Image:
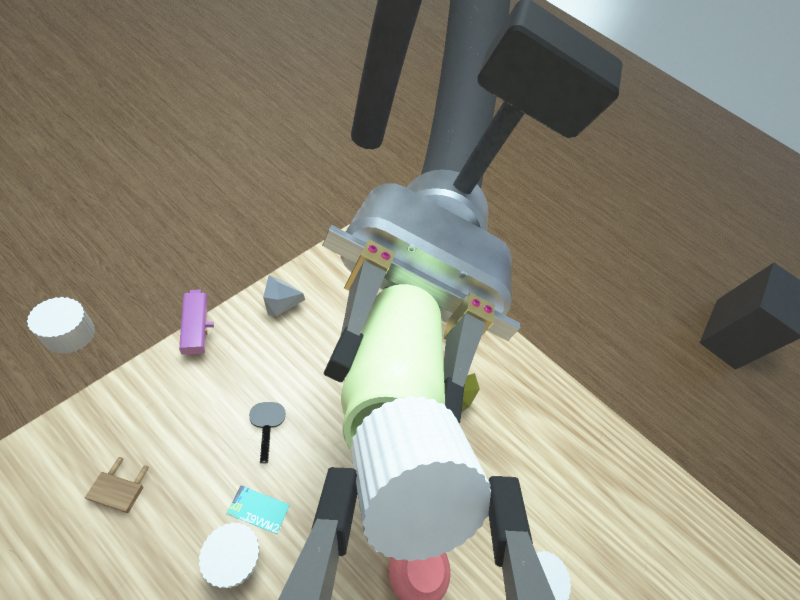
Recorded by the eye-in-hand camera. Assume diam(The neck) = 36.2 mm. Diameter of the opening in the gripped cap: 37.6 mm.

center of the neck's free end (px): x=388, y=434
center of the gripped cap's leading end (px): x=406, y=442
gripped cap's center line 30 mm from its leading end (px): x=428, y=508
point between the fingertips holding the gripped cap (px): x=421, y=484
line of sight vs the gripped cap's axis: 44°
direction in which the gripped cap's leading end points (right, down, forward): [-0.21, -0.39, 0.90]
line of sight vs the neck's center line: 40°
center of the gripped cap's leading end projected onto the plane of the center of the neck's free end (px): x=407, y=432
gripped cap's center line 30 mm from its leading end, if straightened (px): x=400, y=509
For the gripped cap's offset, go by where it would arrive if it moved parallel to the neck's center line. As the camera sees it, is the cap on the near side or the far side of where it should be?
the near side
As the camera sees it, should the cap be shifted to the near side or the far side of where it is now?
the far side
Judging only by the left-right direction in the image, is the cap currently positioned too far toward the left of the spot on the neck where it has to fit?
No
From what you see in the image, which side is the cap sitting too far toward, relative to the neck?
The right
